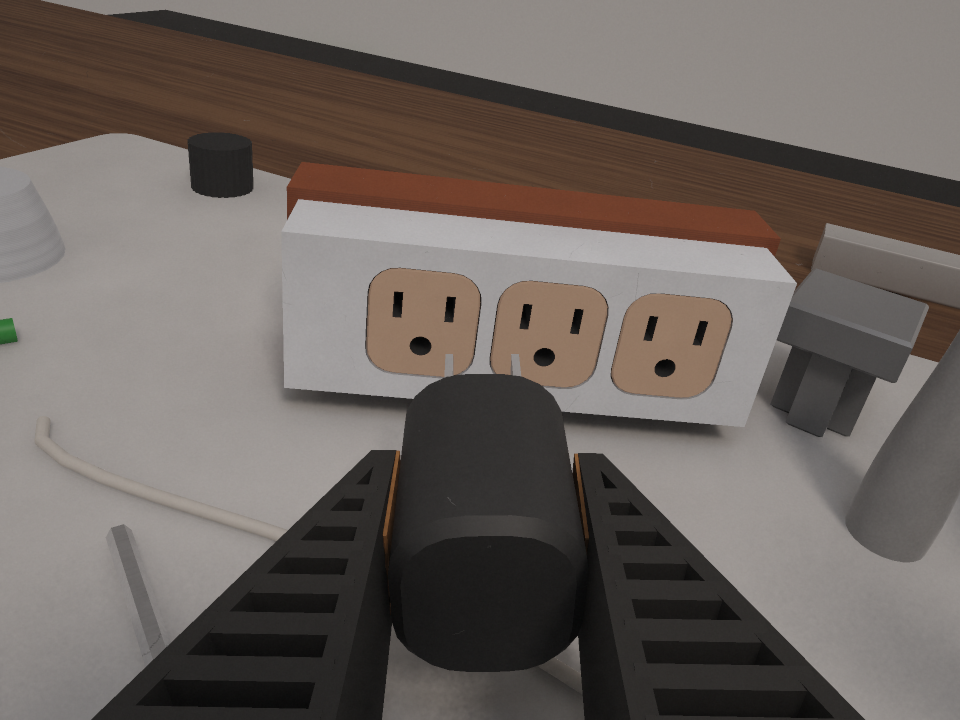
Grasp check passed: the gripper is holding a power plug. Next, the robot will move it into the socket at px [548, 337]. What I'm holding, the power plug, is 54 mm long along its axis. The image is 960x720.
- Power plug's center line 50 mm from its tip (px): [487, 584]
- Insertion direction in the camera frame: [-0.02, -0.52, 0.85]

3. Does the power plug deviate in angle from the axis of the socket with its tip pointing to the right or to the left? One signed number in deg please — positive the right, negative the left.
0

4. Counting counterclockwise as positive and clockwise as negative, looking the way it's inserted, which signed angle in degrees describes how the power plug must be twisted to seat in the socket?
-6°

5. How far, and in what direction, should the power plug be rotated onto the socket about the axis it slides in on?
6 degrees clockwise
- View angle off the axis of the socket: 30 degrees
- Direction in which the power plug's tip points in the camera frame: [-0.01, -0.54, 0.84]
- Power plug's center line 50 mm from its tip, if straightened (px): [489, 580]
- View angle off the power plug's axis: 34 degrees
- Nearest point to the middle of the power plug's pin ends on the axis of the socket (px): [565, 428]
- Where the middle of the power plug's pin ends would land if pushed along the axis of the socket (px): [478, 300]
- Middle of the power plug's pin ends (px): [481, 388]

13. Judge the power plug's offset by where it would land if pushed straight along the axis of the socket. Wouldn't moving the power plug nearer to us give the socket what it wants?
No

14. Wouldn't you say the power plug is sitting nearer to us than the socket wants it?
Yes
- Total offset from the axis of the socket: 20 mm
